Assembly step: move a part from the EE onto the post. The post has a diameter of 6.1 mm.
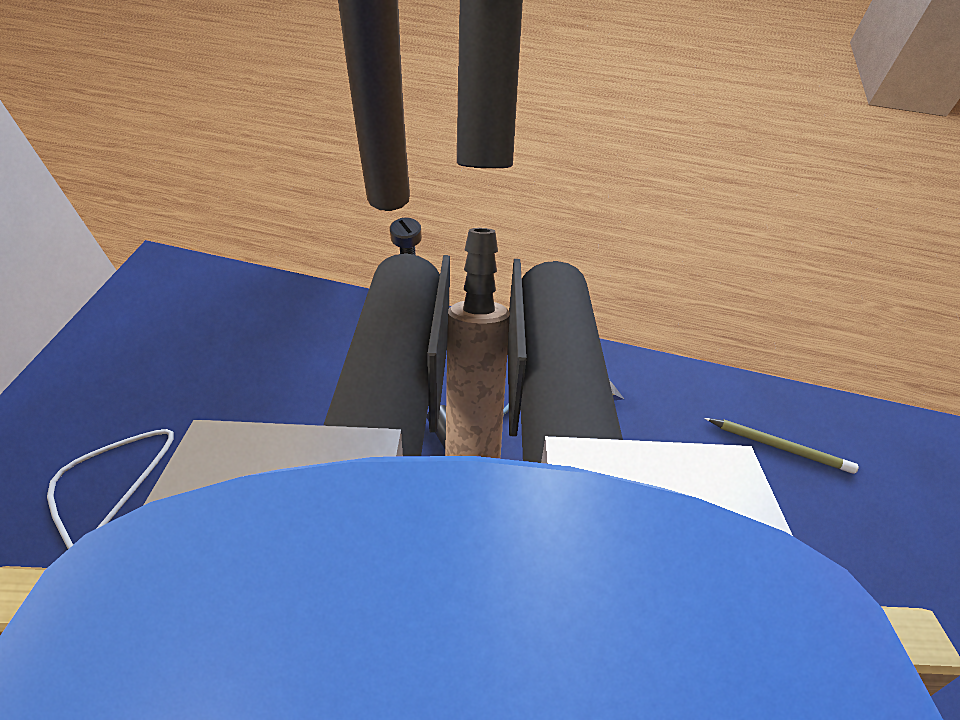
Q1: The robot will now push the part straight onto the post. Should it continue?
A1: Yes. It's lined up and straight, so slide it straight on.
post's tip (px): (482, 230)
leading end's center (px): (484, 165)
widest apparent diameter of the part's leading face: 56 px
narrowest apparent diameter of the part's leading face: 6 px
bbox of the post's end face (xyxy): [468, 227, 495, 233]
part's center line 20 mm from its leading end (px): (490, 29)
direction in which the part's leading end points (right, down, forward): [-0.04, 0.91, 0.42]
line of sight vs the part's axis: 84.2 deg
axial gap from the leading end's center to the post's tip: 11.0 mm
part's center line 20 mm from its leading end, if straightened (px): (490, 29)
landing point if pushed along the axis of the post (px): (482, 230)
